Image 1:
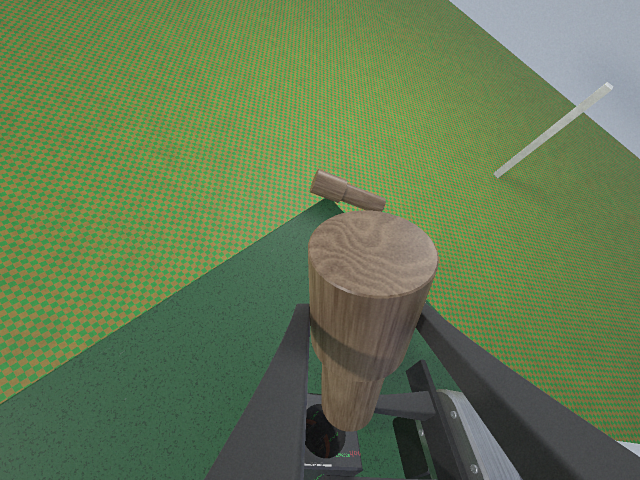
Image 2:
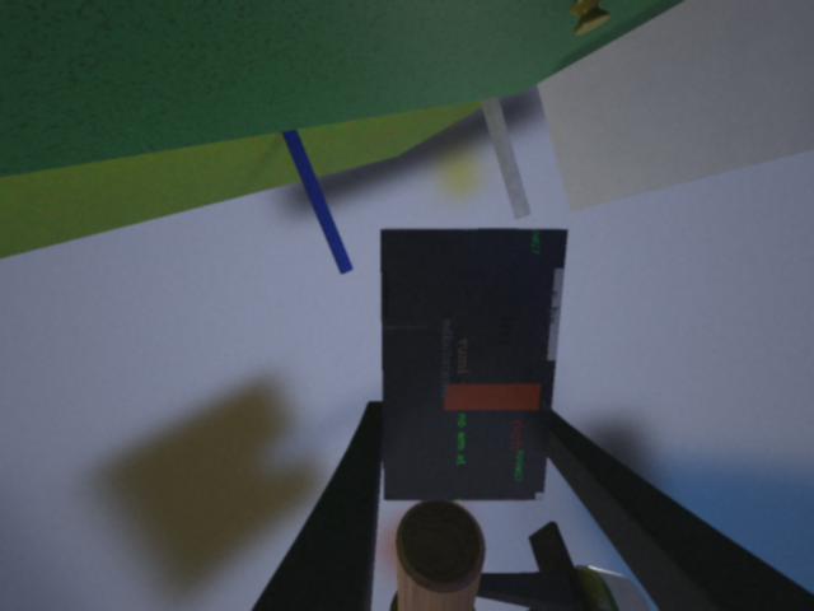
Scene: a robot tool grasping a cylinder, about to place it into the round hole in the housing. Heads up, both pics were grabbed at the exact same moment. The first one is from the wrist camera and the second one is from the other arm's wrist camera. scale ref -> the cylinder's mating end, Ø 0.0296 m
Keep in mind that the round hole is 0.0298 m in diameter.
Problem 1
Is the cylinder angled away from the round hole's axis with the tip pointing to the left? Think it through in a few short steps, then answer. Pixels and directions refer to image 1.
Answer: Tip at (347, 403)
50 mm back along its center line: (354, 359)
If it were straight, that would be at (391, 359)
The difference has a component of 35.3 px to the left
At about 1.98 px/mm, that's 35.3 / 1.98 = 17.8 mm
Its tail end leans asin(17.8 / 50) = 21° that way, so its tip points to the right
=> No
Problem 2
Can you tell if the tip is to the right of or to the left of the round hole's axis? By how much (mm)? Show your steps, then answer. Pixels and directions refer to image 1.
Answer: Tip at (347, 403), round hole at (323, 429)
Gap along the axis ≈ 29.6 mm
Pushed straight in, it lands at (327, 422)
Its miss has a component of 4.8 px to the right
Scale that way ≈ 1.52 px/mm
Offset = 4.8 / 1.52 = 3.2 mm
=> Right, 3.2 mm
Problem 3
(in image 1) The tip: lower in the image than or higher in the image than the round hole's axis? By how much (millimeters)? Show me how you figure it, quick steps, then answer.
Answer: Tip at (347, 403), round hole at (323, 429)
Gap along the axis ≈ 29.6 mm
Pushed straight in, it lands at (327, 422)
Its miss has a component of 7.6 px toward the top of the picture
Scale that way ≈ 1.79 px/mm
Offset = 7.6 / 1.79 = 4.2 mm
=> Higher, 4.2 mm
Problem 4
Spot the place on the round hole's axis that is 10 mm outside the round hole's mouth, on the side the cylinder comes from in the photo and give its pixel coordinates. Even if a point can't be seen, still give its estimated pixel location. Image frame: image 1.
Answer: (329, 423)
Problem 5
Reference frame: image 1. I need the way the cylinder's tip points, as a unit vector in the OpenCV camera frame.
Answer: [0.01, 0.75, 0.66]
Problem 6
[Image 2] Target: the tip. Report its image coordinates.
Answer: (440, 538)
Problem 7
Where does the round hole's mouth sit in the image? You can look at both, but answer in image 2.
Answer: (453, 451)
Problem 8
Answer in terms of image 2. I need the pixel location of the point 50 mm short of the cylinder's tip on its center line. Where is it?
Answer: (434, 600)
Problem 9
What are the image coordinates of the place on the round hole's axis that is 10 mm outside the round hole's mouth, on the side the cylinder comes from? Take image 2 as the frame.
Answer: (453, 478)
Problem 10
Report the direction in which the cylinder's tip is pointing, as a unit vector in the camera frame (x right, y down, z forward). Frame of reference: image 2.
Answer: [-0.02, -0.83, -0.55]
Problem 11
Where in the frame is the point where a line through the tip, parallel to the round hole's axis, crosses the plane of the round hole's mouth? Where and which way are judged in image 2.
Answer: (442, 457)
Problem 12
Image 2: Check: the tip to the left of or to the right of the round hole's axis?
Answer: Left
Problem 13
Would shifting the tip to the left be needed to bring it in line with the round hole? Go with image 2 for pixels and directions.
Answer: No
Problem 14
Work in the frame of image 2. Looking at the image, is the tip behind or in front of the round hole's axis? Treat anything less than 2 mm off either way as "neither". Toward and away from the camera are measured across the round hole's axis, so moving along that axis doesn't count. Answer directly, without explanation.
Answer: In front
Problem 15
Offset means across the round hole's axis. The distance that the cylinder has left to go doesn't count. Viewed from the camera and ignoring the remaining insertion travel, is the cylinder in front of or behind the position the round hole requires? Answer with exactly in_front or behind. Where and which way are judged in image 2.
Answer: in_front
